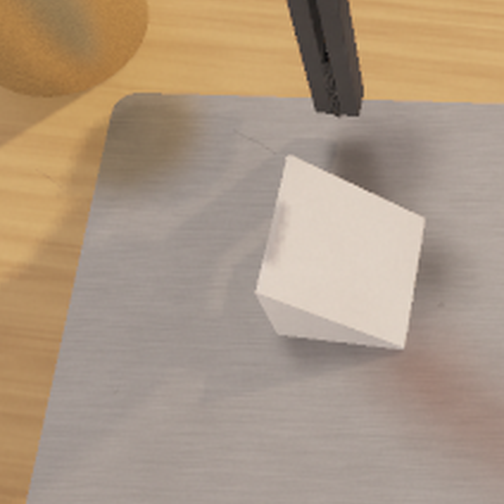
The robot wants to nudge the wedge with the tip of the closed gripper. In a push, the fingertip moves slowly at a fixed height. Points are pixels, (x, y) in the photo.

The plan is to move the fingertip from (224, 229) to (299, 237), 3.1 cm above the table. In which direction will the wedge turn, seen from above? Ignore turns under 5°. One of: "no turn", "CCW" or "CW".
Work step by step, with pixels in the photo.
In the photo, it goes mostly right.
The center of mass is at (330, 259). Projected to the push's height, it's at (324, 239).
The push's line passes through the center of mass.
Pushing right, through the center of mass, slides it with almost no turn.
Answer: no turn
